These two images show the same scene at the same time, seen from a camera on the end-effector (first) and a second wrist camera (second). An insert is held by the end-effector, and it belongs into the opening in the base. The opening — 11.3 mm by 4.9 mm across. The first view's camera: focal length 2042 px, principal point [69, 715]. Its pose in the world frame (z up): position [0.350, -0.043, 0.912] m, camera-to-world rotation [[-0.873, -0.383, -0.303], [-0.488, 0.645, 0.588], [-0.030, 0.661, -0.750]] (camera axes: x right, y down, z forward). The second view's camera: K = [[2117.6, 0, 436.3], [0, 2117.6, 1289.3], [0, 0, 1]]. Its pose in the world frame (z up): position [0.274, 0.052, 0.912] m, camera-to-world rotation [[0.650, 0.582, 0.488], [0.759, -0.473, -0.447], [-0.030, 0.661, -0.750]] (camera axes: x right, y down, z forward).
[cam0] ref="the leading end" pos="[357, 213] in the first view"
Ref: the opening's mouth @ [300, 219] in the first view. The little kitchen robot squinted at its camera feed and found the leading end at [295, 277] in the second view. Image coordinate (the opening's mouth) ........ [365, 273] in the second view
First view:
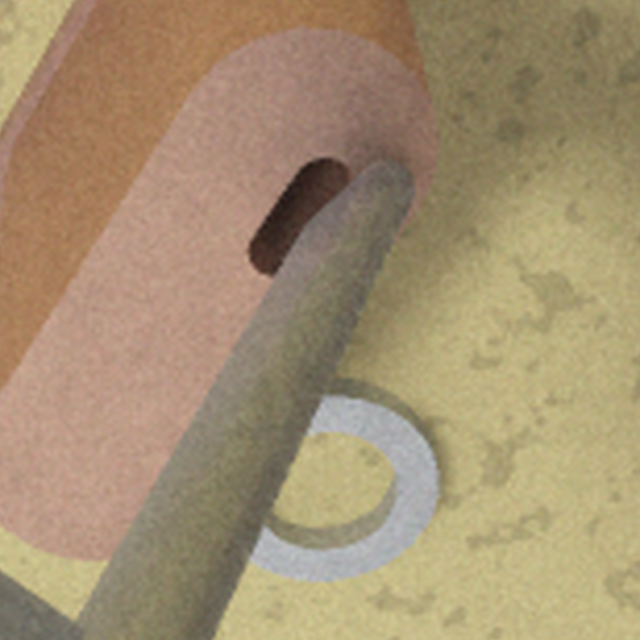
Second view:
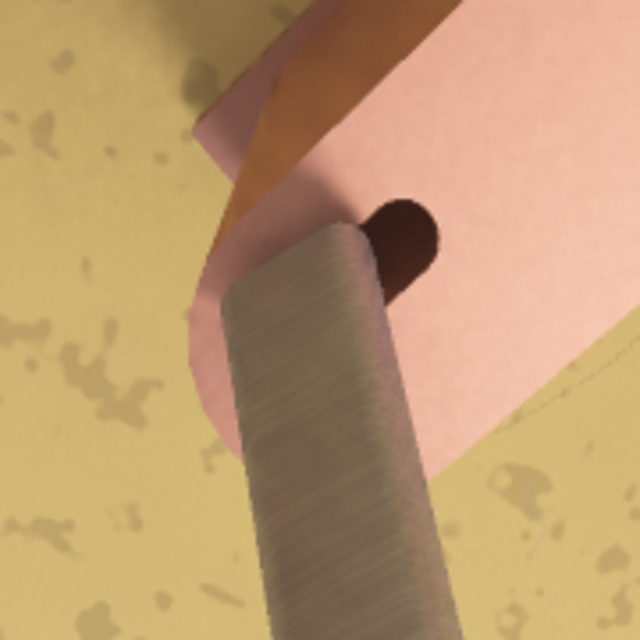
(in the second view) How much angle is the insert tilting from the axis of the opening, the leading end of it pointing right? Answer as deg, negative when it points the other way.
-13

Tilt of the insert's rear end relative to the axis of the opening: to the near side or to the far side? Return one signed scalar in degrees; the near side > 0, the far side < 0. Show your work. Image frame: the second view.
Leading end at [295, 277]
30 mm back along its center line: [350, 565]
If it were straight, that would be at [251, 445]
The difference has a component of 99.0 px to the far side
At about 17.65 px/mm, that's 99.0 / 17.65 = 5.6 mm
Its rear end leans asin(5.6 / 30) = 11° that way, so its leading end points to the near side
Final answer: -11

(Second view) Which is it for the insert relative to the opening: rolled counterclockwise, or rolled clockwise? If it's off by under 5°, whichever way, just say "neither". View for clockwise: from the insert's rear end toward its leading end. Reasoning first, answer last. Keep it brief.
Across its leading end, its midline runs from [233, 315] to [358, 239]
Matched to the opening, that would run from [242, 326] to [349, 227]
So it's rolled about 12° clockwise
Final answer: clockwise

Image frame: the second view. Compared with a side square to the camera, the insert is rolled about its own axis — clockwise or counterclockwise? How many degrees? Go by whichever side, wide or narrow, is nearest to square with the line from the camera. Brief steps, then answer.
Across its leading end, its midline runs from [233, 315] to [358, 239]
Square to the camera, that would run from [223, 292] to [366, 262]
So it's rolled about 21° counterclockwise
Final answer: counterclockwise, 21°
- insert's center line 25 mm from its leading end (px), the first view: [300, 324]
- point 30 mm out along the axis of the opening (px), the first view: [324, 429]
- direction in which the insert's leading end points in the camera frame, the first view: [0.27, -0.50, 0.82]
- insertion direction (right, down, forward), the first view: [0.03, -0.66, 0.75]
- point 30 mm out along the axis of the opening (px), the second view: [336, 438]
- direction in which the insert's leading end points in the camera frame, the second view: [-0.14, -0.82, 0.56]
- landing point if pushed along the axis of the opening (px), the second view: [297, 270]
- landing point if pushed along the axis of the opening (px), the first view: [356, 203]

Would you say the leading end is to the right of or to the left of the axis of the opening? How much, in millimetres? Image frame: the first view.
right, 4.5 mm

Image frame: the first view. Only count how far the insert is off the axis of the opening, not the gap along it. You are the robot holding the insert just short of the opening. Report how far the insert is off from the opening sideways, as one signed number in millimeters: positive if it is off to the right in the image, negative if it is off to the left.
+4.5 mm
